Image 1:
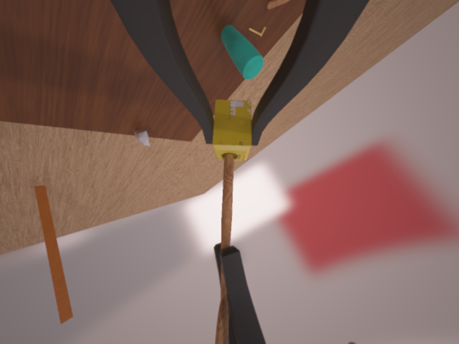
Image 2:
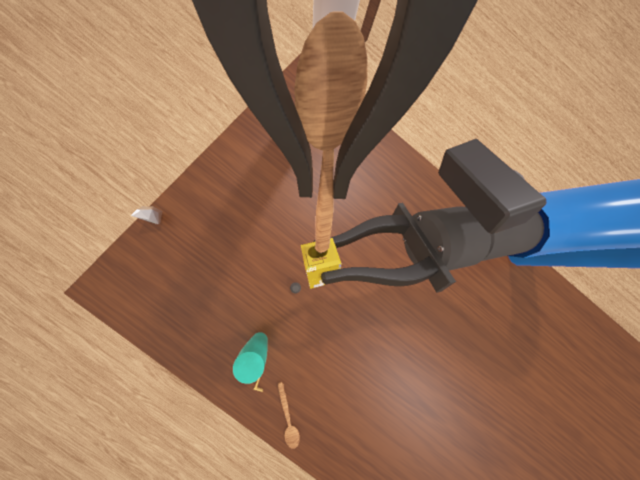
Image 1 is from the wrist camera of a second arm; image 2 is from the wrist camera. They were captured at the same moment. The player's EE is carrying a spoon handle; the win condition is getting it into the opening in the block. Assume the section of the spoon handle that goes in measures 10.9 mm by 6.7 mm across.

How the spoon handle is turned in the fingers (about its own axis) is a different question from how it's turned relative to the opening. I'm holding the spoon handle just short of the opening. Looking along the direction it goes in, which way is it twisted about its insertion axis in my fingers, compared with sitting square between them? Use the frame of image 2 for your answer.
Counterclockwise
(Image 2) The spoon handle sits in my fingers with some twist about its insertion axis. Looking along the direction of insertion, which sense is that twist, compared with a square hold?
Counterclockwise
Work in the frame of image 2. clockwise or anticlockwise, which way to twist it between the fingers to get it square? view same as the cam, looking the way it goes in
clockwise
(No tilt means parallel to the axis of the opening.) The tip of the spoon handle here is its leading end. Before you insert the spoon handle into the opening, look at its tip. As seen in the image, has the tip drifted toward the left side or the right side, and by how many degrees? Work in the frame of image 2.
The left side, 3 degrees
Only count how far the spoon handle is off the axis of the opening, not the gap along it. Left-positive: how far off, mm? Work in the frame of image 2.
-3.5 mm
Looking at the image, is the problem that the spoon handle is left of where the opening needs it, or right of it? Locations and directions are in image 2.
It's right of it.
